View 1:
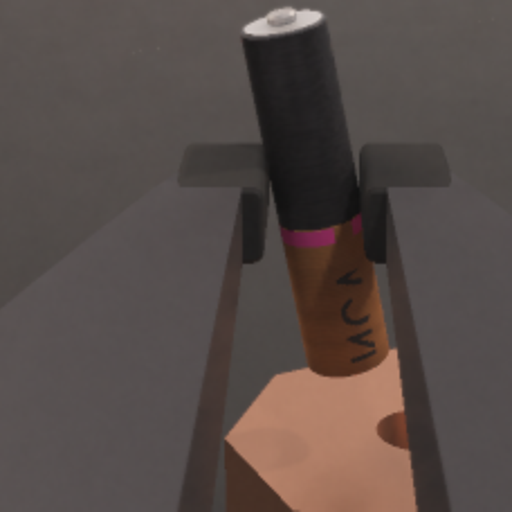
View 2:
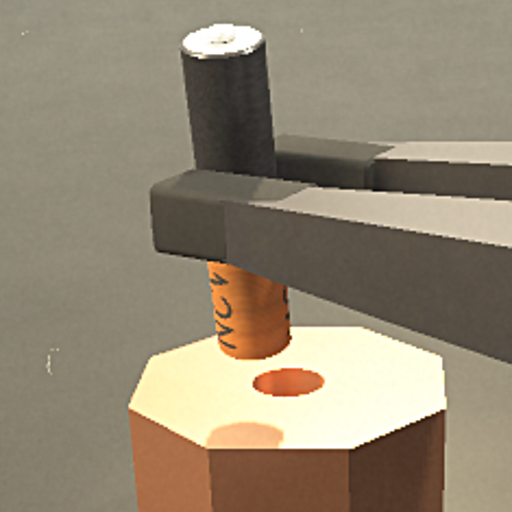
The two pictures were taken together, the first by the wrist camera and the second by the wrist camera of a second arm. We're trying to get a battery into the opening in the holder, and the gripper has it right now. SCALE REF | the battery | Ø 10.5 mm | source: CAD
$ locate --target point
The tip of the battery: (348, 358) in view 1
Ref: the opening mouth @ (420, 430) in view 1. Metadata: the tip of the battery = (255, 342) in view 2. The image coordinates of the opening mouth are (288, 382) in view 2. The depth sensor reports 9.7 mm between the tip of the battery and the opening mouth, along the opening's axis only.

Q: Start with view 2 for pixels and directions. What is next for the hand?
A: Tilt the battery's rear end 2.8 deg right and 10.8 deg farther from the camera, pivoting on its tip. Move the battery 5 mm right and 8 mm farther from the camera. Then push it straight in.
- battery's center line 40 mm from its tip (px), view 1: (289, 54)
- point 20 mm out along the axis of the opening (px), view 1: (421, 278)
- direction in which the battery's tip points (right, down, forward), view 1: [0.18, 0.96, 0.21]
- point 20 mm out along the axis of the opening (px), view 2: (283, 255)
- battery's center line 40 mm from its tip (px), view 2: (225, 70)
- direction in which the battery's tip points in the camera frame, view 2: [0.06, 0.79, 0.60]
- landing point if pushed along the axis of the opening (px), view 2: (258, 404)
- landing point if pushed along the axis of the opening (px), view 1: (348, 431)

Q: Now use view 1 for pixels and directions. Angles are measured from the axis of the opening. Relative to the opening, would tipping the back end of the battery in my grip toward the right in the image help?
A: Yes

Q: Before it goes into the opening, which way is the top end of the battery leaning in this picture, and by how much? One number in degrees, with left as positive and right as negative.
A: 10.4°

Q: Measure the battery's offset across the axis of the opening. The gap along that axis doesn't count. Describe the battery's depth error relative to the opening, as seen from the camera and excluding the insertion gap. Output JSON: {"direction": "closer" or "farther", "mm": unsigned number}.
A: {"direction": "closer", "mm": 1}

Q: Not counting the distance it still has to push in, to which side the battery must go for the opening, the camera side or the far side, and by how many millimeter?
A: To the far side, 1 mm.
